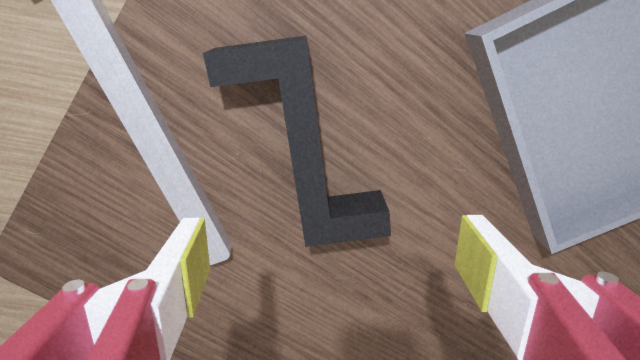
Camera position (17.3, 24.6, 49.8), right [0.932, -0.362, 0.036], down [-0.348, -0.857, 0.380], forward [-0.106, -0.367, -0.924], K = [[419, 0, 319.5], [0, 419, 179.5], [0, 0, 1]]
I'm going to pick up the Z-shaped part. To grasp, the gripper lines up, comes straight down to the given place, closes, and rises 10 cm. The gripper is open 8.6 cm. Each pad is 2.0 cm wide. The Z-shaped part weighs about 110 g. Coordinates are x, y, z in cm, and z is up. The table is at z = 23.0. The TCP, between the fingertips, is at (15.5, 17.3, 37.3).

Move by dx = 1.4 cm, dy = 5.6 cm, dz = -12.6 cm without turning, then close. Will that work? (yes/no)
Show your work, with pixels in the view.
Open fingertips: (231, 41) and (382, 42)
Their height above the table: 1.7 cm
Way in: a finger hits the Z-shaped part at (226, 49).
Answer: no
